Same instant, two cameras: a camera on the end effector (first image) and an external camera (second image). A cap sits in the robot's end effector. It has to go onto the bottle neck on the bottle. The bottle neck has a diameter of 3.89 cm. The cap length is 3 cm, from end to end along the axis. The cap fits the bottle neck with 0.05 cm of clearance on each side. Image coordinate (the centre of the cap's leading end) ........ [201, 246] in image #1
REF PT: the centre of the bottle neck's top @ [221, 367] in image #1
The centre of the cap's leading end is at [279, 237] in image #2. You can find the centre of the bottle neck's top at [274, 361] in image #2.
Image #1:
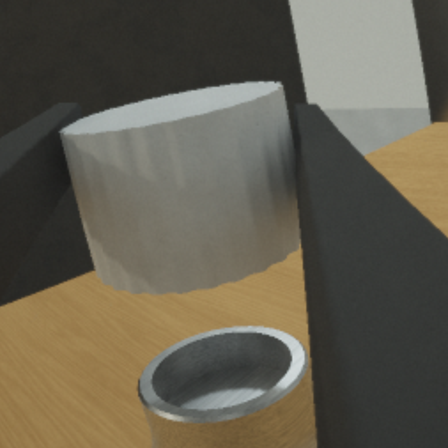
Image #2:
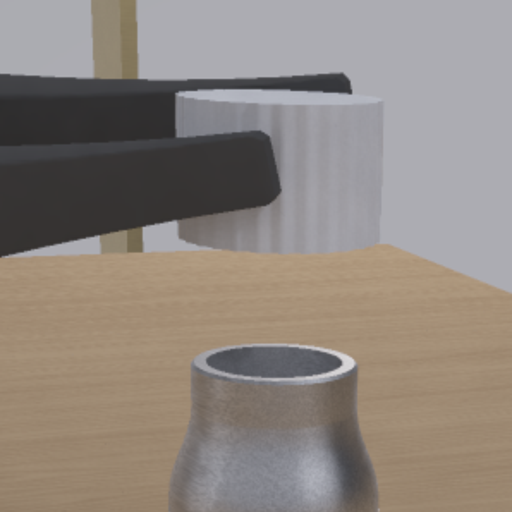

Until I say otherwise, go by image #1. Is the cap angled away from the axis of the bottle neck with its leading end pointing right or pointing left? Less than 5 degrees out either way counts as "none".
none
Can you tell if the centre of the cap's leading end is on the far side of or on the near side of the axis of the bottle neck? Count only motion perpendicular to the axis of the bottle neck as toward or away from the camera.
Far side
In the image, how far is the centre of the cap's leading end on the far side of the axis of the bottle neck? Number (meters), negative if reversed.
0.0014
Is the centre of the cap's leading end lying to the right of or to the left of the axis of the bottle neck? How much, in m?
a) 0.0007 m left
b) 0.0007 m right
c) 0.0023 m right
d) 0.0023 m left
c
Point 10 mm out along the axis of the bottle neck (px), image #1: [211, 329]
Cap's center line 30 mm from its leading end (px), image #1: [170, 106]
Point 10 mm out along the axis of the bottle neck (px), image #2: [274, 318]
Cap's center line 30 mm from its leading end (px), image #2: [280, 97]
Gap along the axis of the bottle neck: 0.0289 m
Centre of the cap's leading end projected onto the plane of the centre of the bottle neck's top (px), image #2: [278, 363]
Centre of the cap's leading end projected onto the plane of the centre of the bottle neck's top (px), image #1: [230, 361]
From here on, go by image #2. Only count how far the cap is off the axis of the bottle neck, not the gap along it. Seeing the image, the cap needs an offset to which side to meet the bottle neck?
The left
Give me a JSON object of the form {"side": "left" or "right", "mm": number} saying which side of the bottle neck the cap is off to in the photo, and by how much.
{"side": "right", "mm": 1.0}
